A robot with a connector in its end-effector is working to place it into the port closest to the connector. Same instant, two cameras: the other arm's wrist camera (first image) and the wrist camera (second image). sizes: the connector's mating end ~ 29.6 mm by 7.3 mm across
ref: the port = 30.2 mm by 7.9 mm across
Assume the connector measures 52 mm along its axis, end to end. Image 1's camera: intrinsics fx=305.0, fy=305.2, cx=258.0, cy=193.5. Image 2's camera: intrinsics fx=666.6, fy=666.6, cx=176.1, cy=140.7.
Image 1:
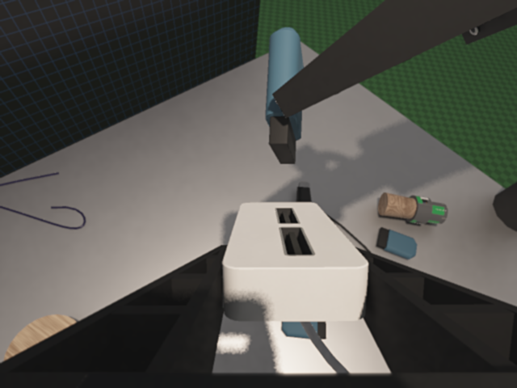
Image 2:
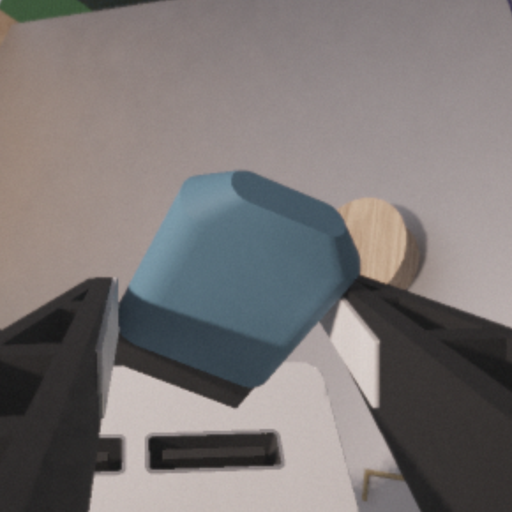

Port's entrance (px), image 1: [286, 215]
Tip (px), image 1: [283, 155]
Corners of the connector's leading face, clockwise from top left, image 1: [268, 144], [287, 143], [295, 164], [280, 164]
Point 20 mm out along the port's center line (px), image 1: [286, 172]
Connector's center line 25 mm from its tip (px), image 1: [285, 99]
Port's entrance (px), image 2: [214, 450]
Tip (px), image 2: [173, 369]
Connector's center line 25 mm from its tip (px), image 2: [221, 299]
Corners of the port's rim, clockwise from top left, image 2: [148, 436], [275, 432], [281, 465], [149, 470]
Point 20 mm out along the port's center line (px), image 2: [221, 401]
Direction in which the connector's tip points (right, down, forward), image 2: [-0.36, 0.72, 0.59]
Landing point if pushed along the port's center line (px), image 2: [168, 442]
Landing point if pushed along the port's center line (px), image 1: [282, 220]

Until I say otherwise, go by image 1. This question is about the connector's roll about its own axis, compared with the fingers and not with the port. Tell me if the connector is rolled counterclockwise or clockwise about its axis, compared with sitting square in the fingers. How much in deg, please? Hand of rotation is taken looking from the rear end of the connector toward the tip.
12° clockwise

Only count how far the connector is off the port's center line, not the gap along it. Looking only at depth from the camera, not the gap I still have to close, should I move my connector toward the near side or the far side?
Toward the far side.

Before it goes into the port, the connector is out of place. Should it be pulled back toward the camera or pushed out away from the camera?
Pushed out

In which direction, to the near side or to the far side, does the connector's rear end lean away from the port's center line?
Far side

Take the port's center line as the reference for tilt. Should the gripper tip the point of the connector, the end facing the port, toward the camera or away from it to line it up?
Away from it

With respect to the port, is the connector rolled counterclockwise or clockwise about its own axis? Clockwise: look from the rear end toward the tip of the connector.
Clockwise

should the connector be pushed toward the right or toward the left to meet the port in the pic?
toward the right

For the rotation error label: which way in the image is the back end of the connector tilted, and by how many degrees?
Right, 2°

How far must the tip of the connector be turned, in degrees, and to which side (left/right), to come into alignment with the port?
2 degrees, right
